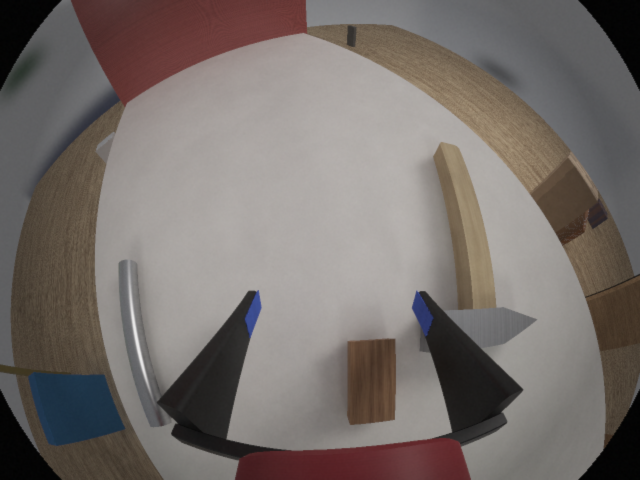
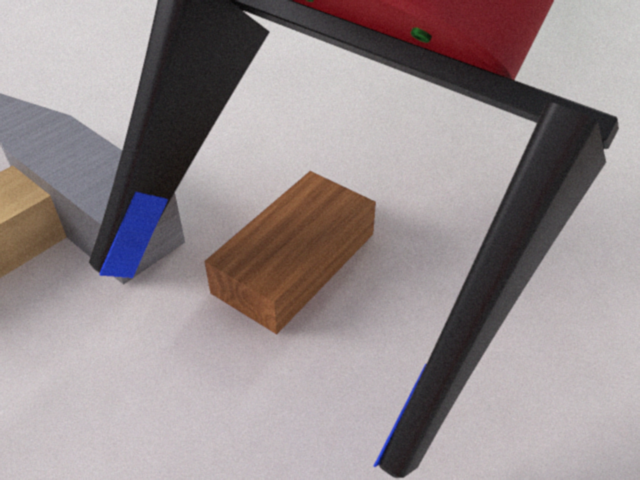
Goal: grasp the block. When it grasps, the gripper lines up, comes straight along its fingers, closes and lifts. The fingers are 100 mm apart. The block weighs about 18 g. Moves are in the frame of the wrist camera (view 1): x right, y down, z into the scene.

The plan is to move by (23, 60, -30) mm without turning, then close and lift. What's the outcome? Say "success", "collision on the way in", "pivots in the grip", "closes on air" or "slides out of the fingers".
closes on air
